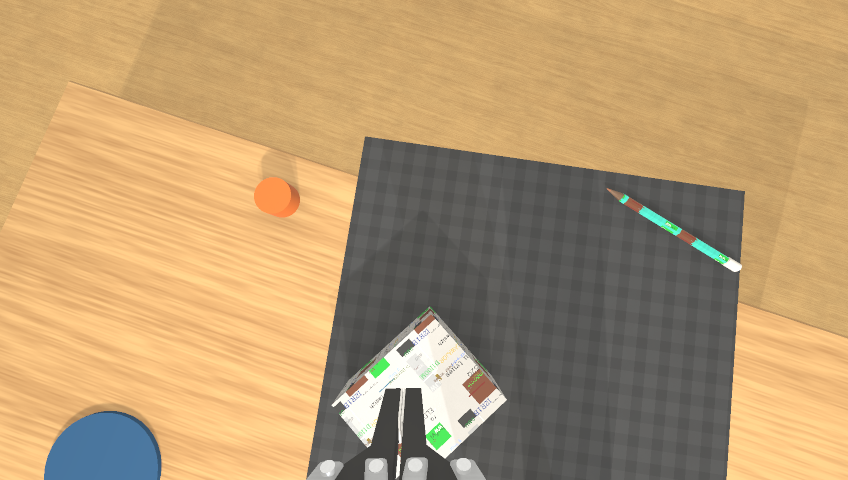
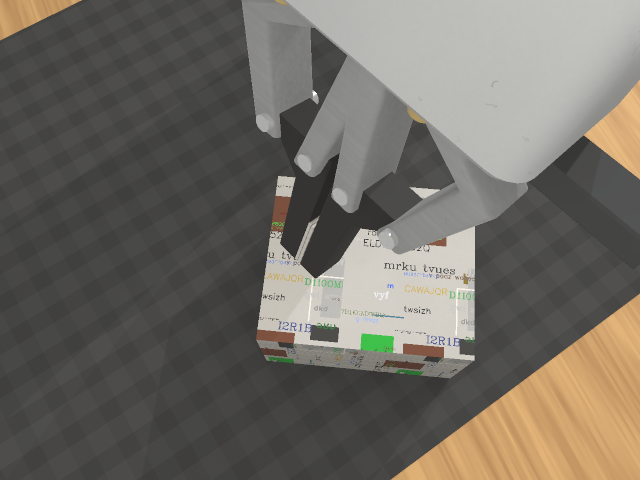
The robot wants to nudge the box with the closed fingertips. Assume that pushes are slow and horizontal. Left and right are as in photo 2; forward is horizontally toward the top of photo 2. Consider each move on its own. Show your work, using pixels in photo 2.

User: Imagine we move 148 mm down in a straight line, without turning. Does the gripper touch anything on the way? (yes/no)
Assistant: Path of the gripper's tip: (309, 251) to (315, 348)
Height above the table: 156 mm to 7 mm
After 100 mm, a finger hits the box at (311, 309).
Answer: yes

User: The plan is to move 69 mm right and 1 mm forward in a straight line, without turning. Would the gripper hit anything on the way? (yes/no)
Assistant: Path of the gripper's tip: (309, 251) to (543, 247)
Height above the table: 156 mm to 156 mm
Nothing is in the way.
Answer: no

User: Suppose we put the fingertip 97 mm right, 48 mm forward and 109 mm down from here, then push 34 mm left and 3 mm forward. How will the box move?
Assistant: Center of mass: (366, 280)
Path: (513, 234) to (443, 228)
Looking along the push, its line passes 24 mm right of the center of mass.
Pushing on the right turns it counterclockwise.
Answer: It slides, and turns counterclockwise by about 10° (seen from above).
